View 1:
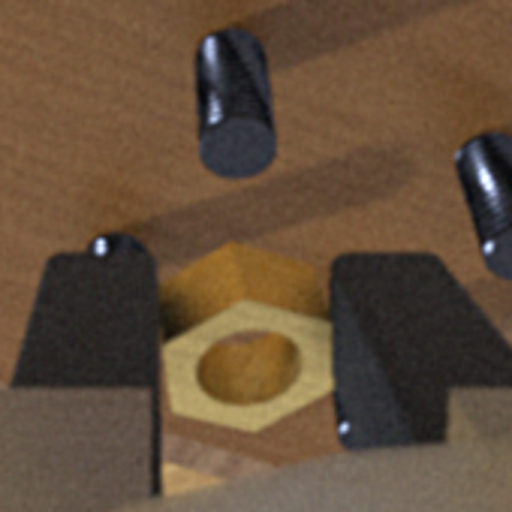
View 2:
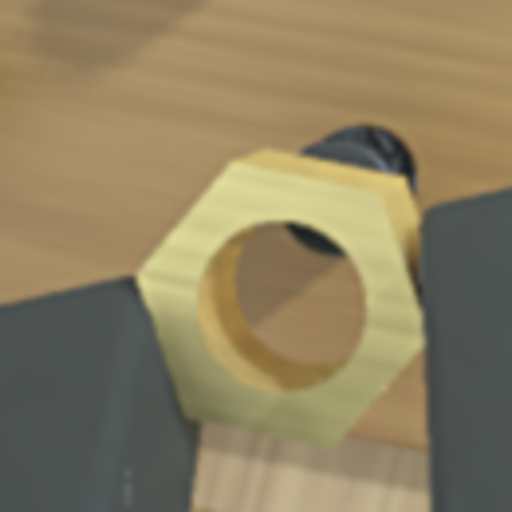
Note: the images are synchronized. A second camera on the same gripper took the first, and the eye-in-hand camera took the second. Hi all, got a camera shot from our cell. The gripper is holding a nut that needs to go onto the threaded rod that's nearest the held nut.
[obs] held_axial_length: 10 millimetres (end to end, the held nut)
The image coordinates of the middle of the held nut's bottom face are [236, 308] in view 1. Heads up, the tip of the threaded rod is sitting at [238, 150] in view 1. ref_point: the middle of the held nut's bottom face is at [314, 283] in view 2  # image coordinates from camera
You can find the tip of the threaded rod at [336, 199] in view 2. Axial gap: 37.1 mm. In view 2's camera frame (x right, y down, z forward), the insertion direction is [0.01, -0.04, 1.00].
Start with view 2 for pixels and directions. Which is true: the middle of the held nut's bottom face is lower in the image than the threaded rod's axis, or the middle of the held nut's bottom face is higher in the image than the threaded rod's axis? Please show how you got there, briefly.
Leading end at [314, 283], threaded rod at [336, 199]
Gap along the axis ≈ 37.1 mm
Pushed straight on, it lands at [367, 227]
Its miss has a component of 27.9 px toward the bottom of the picture
Scale that way ≈ 10.23 px/mm
Offset = 27.9 / 10.23 = 2.7 mm
Answer: lower

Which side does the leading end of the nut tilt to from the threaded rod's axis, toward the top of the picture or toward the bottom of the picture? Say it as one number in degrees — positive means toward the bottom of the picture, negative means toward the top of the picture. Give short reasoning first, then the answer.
Leading end at [314, 283]
10 mm back along its center line: [282, 305]
If it were straight, that would be at [295, 303]
The difference has a component of 2.4 px toward the bottom of the picture
At about 13.63 px/mm, that's 2.4 / 13.63 = 0.2 mm
Its rear end leans asin(0.2 / 10) = 1° that way, so its leading end points toward the top of the picture
Answer: -1

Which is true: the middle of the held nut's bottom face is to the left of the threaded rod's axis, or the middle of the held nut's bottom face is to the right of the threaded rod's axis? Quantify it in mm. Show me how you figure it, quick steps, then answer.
Leading end at [314, 283], threaded rod at [336, 199]
Gap along the axis ≈ 37.1 mm
Pushed straight on, it lands at [367, 227]
Its miss has a component of 31.2 px to the right
Scale that way ≈ 10.25 px/mm
Offset = 31.2 / 10.25 = 3.0 mm
Answer: right, 3.0 mm
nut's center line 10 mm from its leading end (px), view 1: [249, 367]
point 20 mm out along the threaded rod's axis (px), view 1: [246, 238]
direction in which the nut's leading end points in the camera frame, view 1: [-0.10, -0.61, 0.79]
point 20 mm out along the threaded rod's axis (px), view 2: [306, 223]
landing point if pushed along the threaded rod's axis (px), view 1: [223, 131]
